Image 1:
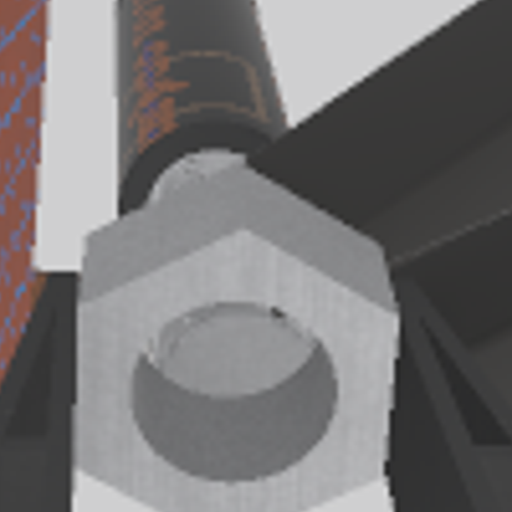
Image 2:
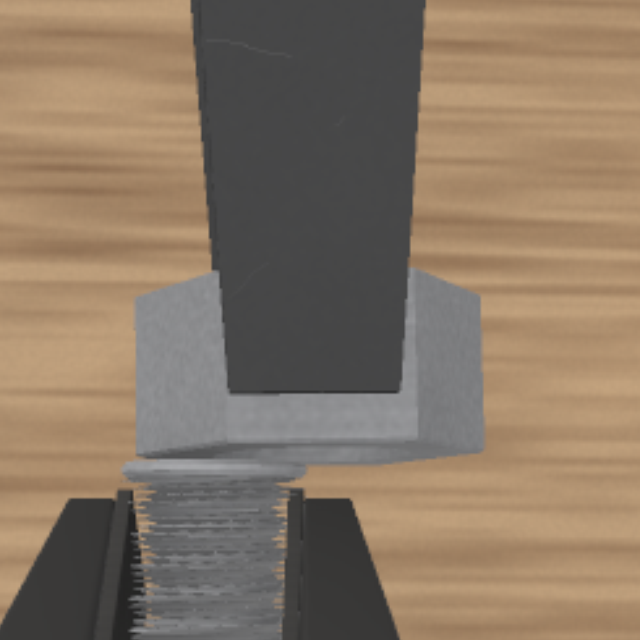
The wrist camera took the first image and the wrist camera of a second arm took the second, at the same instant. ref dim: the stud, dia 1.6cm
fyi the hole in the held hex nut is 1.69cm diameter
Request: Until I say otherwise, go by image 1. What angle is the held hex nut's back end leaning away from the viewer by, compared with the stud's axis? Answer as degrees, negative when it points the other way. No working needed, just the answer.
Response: 1
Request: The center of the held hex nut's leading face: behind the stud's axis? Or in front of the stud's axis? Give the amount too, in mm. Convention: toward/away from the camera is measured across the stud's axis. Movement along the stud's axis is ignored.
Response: in front, 8.4 mm
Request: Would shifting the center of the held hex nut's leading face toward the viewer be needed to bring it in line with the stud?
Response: no
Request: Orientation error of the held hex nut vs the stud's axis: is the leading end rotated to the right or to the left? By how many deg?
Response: right, 2 degrees
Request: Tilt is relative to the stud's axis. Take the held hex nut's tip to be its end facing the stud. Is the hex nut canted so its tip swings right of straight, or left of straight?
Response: Right
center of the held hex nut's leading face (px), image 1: (228, 314)
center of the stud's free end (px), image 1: (239, 392)
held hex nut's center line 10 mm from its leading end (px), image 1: (232, 371)
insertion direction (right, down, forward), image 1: [-0.05, -0.34, 0.94]
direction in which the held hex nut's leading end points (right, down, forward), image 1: [-0.02, -0.36, 0.93]
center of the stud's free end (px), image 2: (214, 462)
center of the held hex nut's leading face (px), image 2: (312, 455)
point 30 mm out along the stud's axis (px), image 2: (217, 107)
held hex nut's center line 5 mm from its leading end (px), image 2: (311, 396)
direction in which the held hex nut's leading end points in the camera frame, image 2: [0.02, 0.99, -0.11]
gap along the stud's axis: 0.7 mm
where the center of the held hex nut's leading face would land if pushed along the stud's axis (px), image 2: (312, 463)
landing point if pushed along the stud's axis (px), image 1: (228, 310)
